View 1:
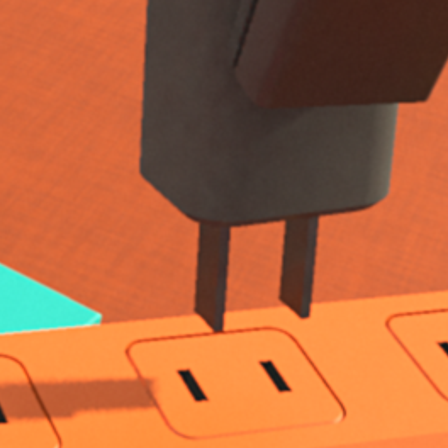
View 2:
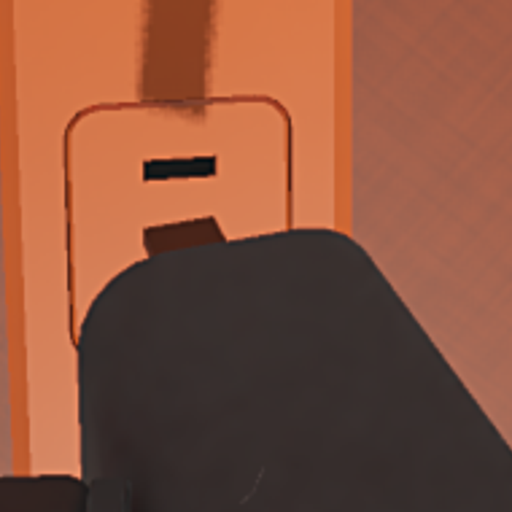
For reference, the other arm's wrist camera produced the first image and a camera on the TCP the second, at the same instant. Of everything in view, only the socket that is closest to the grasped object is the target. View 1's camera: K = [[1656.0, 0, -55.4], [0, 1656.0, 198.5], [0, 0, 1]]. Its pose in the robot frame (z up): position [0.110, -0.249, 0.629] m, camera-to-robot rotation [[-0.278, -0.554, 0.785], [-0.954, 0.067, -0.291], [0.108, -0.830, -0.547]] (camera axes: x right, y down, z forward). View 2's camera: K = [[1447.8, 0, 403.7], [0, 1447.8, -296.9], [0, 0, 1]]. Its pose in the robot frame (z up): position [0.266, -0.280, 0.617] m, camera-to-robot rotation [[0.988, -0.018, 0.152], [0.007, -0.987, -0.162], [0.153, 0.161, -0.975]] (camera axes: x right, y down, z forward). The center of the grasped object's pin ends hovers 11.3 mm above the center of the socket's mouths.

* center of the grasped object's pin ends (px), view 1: (251,316)
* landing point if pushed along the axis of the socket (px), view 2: (179,230)
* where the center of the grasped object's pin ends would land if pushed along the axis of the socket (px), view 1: (234,381)
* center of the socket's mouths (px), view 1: (234,380)
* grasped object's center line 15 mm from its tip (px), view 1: (259,214)
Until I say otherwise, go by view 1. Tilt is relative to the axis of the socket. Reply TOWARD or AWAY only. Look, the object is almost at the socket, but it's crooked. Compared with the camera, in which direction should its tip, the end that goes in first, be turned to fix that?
AWAY
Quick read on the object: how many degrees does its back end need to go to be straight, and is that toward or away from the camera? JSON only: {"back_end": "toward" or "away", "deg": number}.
{"back_end": "toward", "deg": 9}
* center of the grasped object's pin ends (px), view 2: (179,296)
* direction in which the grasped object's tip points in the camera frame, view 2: [-0.36, -0.10, 0.93]
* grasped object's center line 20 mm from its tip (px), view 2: (236,424)
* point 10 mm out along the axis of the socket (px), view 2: (181,288)
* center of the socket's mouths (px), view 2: (180,230)
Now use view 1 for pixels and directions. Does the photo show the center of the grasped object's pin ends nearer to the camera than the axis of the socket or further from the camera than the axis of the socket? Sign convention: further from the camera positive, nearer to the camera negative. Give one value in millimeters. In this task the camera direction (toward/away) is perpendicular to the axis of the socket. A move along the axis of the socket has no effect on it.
0
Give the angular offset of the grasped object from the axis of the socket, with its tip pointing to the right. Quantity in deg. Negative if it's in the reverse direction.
9
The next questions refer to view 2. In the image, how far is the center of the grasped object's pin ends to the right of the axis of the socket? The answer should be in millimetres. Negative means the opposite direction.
0
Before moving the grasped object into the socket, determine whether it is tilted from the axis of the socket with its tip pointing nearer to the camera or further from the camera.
further
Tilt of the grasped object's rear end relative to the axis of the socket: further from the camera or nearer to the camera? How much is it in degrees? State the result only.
3° nearer
